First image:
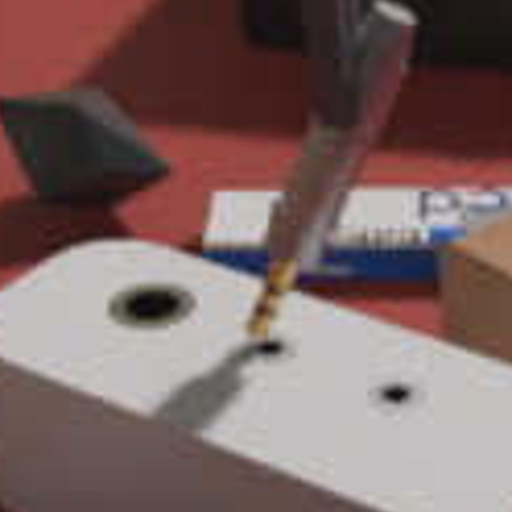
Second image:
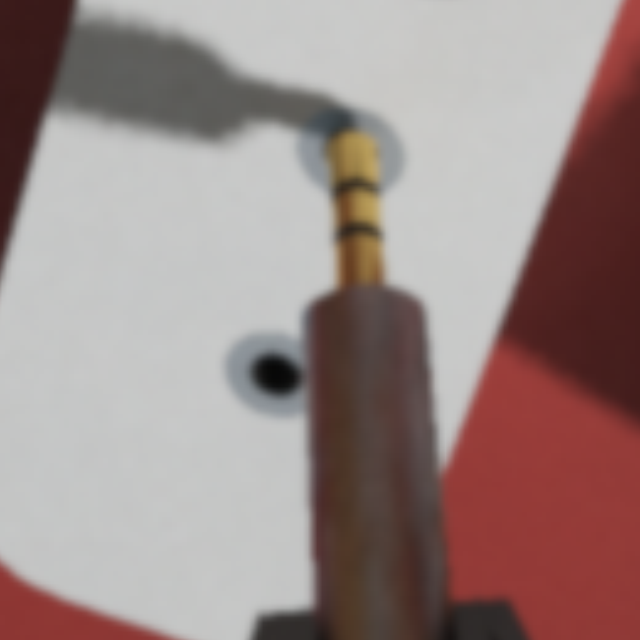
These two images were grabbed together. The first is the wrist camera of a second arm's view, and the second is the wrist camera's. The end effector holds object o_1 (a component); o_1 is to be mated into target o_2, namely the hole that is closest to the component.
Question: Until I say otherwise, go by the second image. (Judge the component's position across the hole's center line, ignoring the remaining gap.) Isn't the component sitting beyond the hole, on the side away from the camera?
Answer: No

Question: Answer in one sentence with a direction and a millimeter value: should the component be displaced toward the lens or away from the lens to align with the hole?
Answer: It should be displaced 2.2 mm away from the lens.

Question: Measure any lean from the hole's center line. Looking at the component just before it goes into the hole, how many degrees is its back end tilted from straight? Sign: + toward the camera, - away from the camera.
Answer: -18°

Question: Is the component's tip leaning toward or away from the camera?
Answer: It's leaning toward the camera.

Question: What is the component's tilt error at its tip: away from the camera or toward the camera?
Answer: The tip is off by 18° toward the camera.

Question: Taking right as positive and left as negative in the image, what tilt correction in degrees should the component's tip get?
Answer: 16°
